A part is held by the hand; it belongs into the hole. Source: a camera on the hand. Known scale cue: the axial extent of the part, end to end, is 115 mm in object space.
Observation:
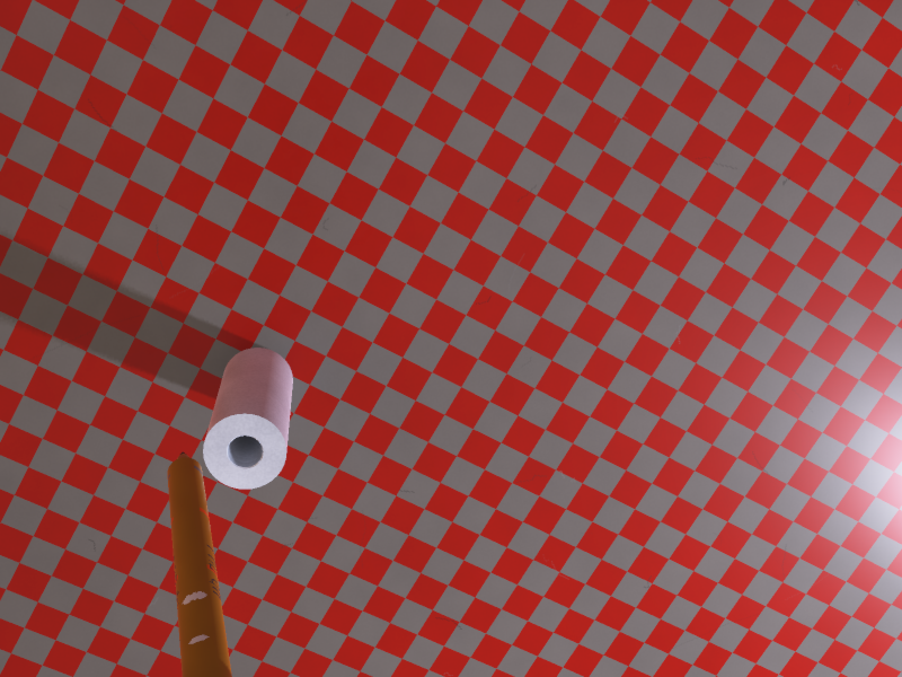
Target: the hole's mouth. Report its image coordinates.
(245, 451)
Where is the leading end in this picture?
(182, 453)
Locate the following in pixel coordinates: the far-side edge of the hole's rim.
(241, 467)
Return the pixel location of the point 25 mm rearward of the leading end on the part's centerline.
(187, 501)
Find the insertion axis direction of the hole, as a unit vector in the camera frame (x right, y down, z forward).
[-0.11, -0.30, 0.95]
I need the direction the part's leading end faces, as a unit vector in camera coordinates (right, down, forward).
[-0.28, -0.32, 0.91]
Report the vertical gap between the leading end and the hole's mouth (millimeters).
40.1
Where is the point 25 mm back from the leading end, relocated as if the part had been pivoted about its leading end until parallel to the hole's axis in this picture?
(167, 500)
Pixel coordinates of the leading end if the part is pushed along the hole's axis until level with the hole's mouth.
(201, 394)
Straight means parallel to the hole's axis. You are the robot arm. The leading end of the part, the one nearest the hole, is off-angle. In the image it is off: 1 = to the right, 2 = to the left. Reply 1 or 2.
2
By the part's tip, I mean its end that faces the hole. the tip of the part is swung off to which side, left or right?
left
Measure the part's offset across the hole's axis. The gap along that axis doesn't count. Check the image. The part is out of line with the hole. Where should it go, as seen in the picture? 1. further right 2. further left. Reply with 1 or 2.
1
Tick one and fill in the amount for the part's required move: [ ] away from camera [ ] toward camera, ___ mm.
Away from camera, 14.3 mm
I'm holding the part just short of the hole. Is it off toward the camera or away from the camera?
It's off toward the camera.
